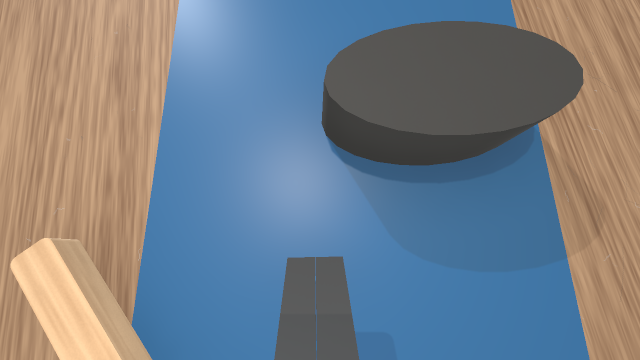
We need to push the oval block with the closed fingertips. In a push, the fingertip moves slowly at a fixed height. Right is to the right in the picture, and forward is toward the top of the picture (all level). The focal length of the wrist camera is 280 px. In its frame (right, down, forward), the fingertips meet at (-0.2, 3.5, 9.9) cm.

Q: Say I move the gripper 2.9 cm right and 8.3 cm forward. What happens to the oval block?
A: It slides, and turns clockwise by about 25° (seen from above).

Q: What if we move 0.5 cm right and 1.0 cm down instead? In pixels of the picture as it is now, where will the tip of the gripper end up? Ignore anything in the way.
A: (329, 275)

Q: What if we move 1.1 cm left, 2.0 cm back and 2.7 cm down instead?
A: (289, 322)

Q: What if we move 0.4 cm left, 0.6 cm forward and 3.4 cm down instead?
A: (307, 257)

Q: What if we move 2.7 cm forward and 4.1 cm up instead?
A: (316, 173)

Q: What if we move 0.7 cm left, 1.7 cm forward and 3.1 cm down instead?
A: (301, 234)

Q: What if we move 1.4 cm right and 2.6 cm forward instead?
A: (353, 205)
